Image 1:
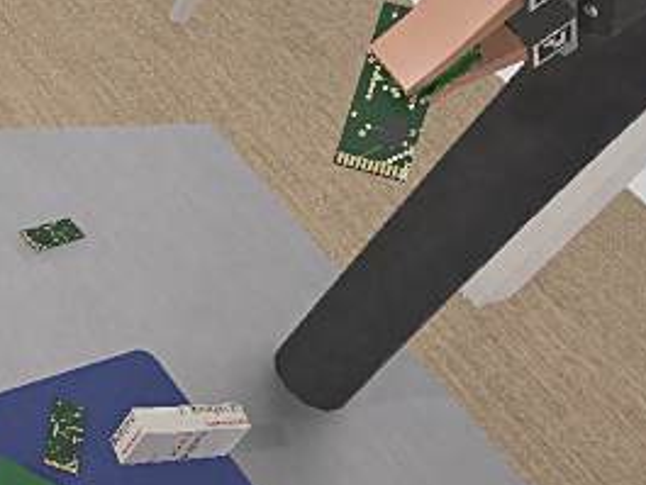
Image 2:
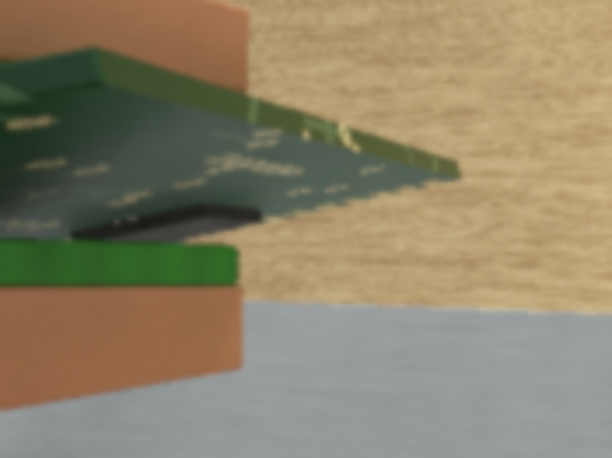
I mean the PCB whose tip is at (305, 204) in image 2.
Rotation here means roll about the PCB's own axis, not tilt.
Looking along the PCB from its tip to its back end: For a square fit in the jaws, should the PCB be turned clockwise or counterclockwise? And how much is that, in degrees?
16 degrees counterclockwise
